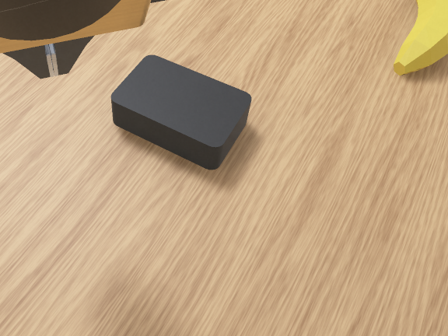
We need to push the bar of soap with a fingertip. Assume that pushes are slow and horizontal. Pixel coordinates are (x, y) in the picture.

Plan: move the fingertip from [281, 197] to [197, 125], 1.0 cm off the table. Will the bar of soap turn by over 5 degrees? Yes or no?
No
